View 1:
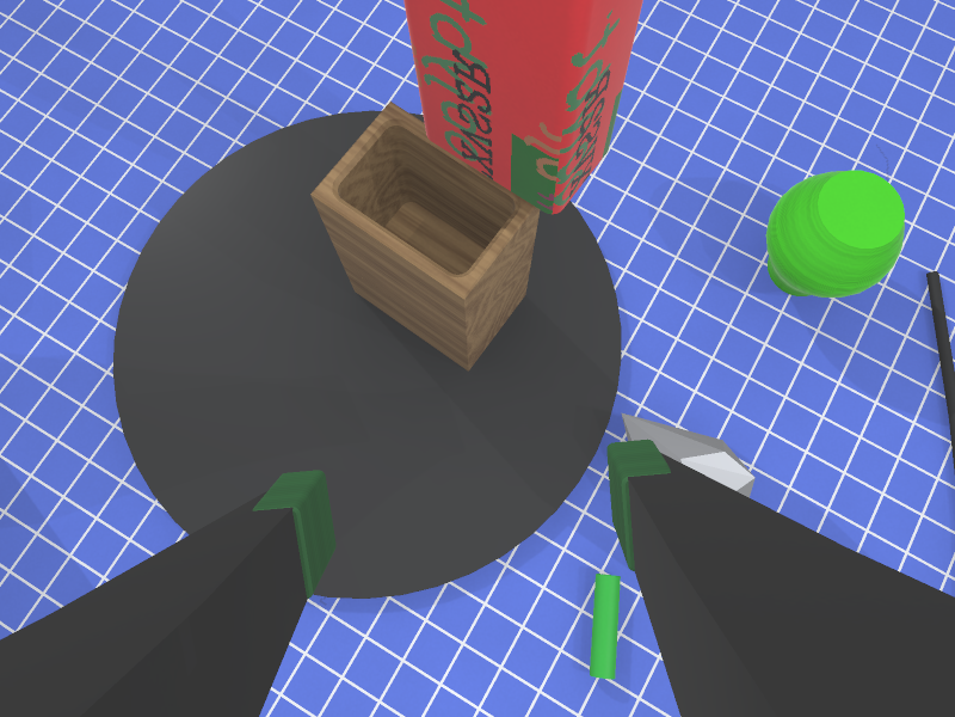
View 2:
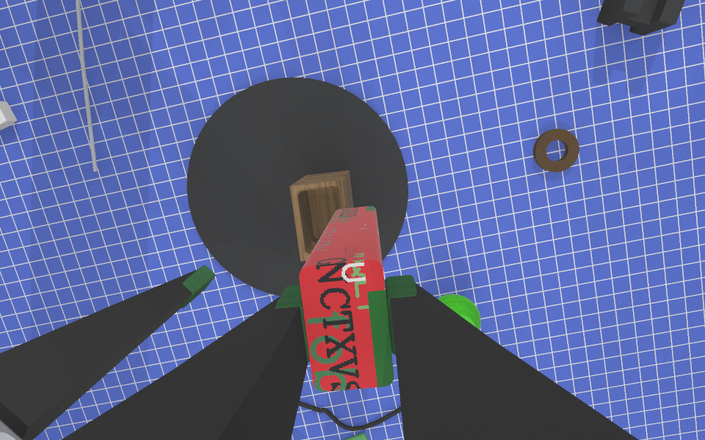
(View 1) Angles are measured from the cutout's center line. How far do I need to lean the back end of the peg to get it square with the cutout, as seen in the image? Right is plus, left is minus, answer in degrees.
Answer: 2°

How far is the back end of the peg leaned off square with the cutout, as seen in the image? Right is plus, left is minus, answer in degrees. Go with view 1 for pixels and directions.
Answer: -2°

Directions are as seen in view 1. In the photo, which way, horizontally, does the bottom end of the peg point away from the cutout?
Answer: Right

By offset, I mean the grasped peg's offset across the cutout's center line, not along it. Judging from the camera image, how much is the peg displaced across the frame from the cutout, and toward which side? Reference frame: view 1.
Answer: 19.1 mm toward the right

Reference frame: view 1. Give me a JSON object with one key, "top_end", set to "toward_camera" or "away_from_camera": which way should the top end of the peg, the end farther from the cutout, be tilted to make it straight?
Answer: {"top_end": "toward_camera"}

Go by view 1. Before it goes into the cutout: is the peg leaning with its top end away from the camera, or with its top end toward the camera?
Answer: away

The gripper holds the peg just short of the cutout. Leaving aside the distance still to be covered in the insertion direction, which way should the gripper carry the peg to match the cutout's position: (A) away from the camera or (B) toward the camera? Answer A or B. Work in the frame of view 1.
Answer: B

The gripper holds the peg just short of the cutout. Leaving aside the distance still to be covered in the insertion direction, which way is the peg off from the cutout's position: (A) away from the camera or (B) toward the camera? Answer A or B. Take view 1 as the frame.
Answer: A
